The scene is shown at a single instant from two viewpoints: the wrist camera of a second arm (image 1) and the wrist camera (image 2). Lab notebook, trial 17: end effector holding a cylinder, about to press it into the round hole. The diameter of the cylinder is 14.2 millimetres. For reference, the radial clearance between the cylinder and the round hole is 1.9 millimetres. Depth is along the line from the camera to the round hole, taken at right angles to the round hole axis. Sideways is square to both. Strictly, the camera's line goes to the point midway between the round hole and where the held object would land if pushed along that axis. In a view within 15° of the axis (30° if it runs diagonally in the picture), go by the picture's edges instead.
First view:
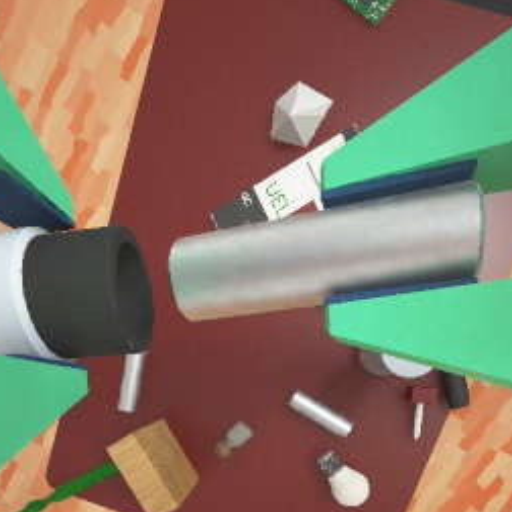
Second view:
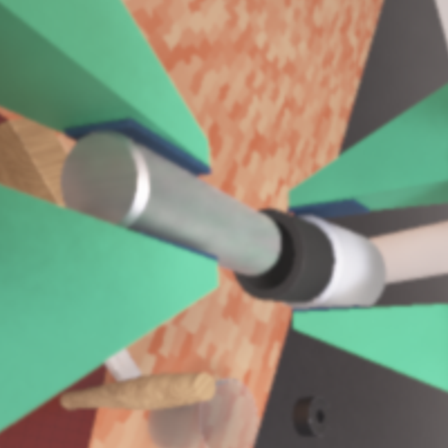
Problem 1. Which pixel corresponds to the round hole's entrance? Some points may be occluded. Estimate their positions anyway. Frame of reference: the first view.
(135, 291)

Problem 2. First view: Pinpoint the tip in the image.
(184, 281)

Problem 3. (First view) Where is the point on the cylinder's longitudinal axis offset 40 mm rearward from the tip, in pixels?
(425, 242)

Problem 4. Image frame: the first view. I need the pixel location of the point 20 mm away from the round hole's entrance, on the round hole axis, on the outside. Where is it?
(236, 281)

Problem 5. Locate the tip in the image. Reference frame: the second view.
(253, 244)

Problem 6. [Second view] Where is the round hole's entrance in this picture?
(265, 254)

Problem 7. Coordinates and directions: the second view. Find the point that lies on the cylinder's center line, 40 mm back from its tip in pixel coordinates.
(133, 195)

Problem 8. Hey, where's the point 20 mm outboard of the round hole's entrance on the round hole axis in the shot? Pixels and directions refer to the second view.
(210, 241)

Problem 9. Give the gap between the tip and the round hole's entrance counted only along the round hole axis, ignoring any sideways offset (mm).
11.1 mm

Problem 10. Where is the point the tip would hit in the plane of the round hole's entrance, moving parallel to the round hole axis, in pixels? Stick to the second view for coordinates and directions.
(280, 251)

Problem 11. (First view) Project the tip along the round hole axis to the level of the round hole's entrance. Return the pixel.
(126, 287)

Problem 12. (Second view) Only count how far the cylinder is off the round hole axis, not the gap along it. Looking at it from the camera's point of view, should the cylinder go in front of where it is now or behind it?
behind

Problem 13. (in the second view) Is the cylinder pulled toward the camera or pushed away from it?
pulled

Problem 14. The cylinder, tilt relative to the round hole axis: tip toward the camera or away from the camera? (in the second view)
away

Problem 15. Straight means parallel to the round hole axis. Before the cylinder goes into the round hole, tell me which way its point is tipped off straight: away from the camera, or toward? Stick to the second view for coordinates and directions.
Away

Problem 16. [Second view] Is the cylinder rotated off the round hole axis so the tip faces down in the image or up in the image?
down

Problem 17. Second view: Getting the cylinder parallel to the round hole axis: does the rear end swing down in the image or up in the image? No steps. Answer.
down
